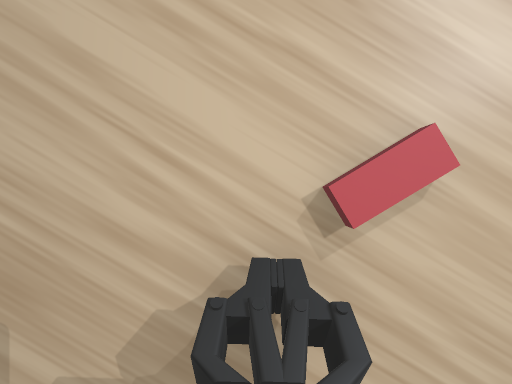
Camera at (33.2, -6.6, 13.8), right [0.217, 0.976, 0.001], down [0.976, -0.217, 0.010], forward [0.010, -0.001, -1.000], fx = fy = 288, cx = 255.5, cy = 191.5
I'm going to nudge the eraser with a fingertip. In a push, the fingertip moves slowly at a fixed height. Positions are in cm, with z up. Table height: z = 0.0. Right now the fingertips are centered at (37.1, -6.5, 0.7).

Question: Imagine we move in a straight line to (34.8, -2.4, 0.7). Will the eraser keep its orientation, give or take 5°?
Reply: Yes.
